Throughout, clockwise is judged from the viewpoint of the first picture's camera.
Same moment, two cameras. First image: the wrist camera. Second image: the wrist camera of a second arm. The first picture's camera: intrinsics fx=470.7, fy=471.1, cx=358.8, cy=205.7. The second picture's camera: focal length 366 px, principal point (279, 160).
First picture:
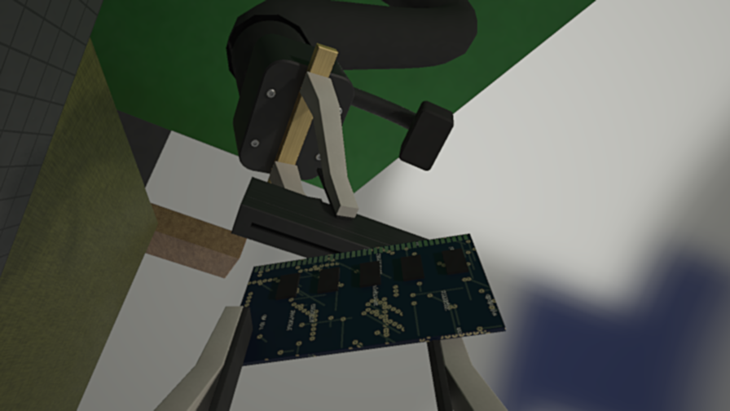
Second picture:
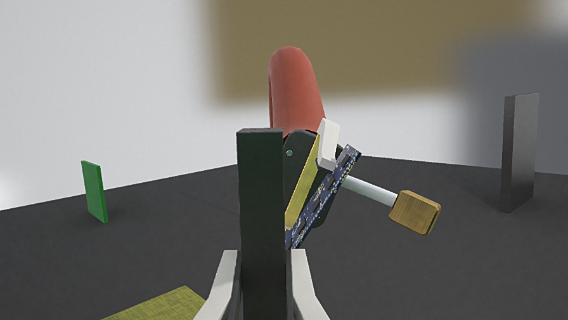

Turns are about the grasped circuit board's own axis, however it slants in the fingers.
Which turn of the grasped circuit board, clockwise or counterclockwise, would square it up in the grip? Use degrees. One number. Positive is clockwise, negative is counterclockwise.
+10
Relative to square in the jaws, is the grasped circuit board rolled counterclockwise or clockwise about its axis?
counterclockwise
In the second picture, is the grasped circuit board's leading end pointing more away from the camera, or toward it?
toward
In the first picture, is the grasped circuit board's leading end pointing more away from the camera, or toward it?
away
